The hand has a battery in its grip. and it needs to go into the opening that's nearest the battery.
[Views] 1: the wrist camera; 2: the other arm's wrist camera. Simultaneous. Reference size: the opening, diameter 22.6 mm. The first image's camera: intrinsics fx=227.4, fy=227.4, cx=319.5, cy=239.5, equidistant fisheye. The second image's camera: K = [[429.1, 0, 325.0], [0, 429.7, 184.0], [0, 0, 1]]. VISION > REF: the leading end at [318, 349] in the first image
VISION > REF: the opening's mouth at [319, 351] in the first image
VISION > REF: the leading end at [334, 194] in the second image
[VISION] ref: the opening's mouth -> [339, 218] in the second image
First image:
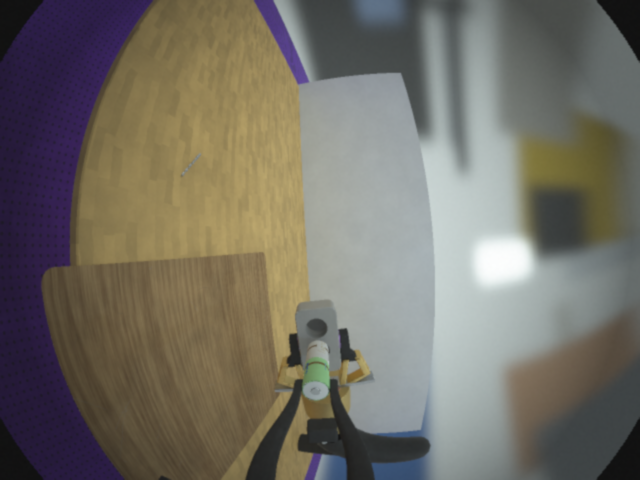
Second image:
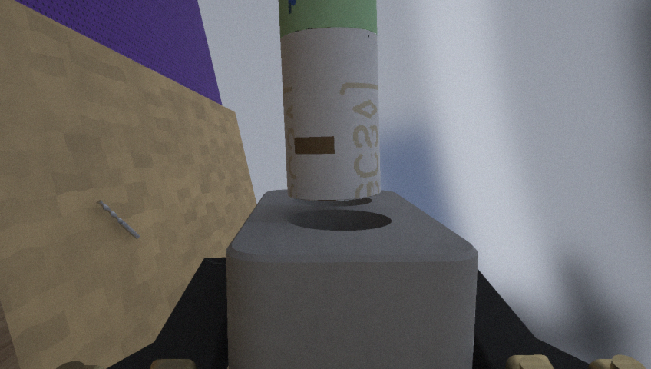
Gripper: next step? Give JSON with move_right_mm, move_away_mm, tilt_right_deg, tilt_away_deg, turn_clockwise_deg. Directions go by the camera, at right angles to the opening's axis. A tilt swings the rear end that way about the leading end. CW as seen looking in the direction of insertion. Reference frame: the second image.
{"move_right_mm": 1.2, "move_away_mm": -5.1, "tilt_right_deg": 3, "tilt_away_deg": 0, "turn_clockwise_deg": 0}
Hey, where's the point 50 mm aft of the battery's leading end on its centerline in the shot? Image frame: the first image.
[316, 376]
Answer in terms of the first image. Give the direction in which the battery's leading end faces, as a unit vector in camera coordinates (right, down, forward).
[0.02, -0.02, 1.00]
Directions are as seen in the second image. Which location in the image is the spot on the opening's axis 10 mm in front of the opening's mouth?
[339, 172]
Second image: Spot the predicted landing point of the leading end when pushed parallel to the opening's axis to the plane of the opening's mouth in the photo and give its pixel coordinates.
[333, 214]
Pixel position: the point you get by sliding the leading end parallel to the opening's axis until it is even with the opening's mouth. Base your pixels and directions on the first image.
[317, 347]
